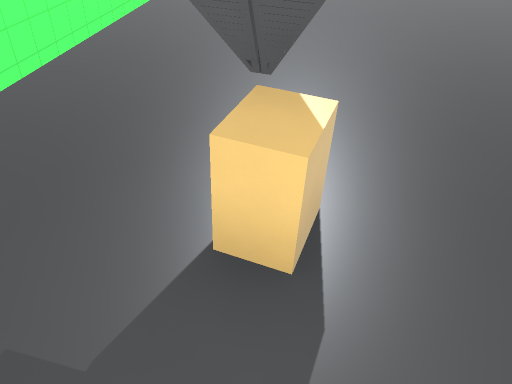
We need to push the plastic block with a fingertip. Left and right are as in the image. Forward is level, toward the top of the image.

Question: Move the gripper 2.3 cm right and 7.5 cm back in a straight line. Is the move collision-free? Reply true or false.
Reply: false
